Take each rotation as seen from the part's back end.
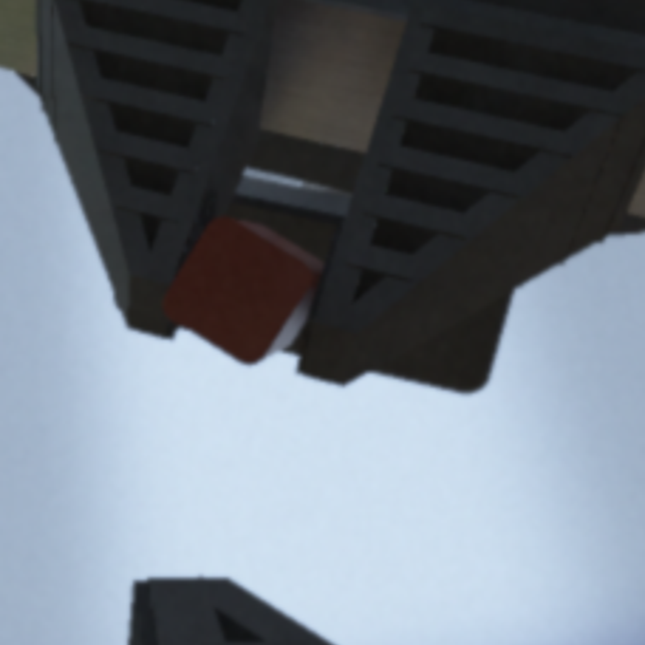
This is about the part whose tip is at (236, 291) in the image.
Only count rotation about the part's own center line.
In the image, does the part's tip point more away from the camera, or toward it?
Toward
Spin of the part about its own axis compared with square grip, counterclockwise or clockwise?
Counterclockwise
